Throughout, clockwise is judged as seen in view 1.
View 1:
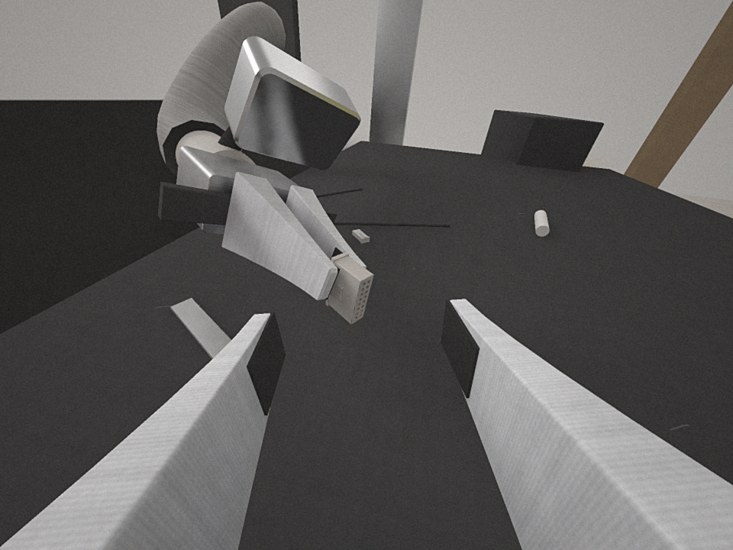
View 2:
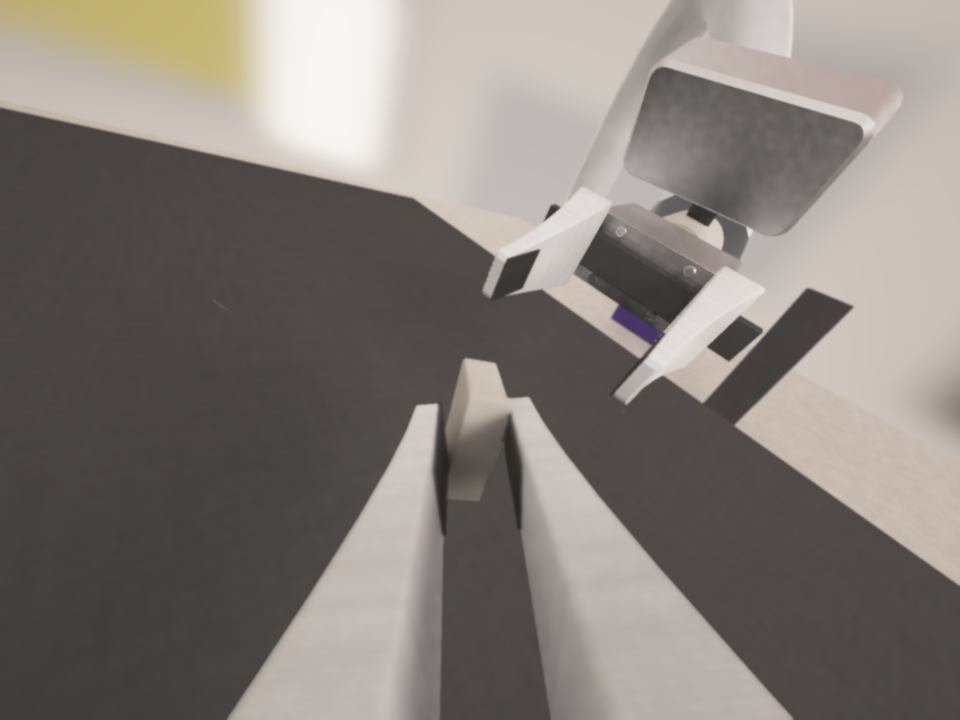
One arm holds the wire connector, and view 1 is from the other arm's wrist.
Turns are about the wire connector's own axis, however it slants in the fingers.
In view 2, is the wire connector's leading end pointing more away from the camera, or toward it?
Away
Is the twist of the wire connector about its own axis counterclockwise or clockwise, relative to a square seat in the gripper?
Counterclockwise
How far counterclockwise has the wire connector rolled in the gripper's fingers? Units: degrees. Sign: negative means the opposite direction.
17
